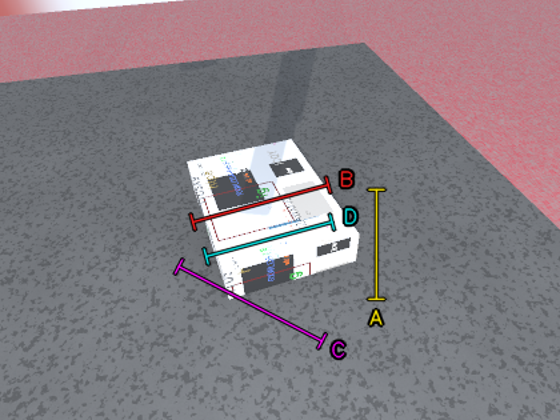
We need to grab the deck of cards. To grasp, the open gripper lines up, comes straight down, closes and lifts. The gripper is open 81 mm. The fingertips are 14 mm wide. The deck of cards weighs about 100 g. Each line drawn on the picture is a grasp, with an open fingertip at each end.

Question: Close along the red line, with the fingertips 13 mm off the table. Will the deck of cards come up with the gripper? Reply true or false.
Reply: true
